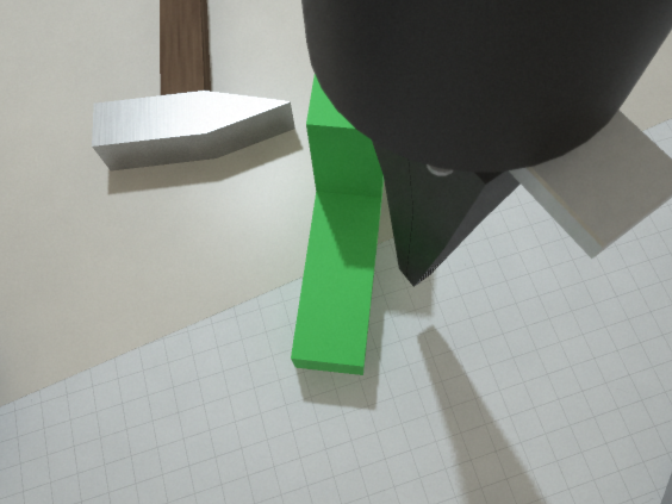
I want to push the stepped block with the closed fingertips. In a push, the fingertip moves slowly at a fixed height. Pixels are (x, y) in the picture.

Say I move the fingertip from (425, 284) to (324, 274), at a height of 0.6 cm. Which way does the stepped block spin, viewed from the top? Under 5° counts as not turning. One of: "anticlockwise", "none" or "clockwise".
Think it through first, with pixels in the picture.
In the picture, it goes mostly left.
The center of mass is at (345, 210). Projected to the push's height, it's at (346, 227).
The push's line passes below the center of mass.
Pushing left, below the center of mass, turns it clockwise.
Answer: clockwise
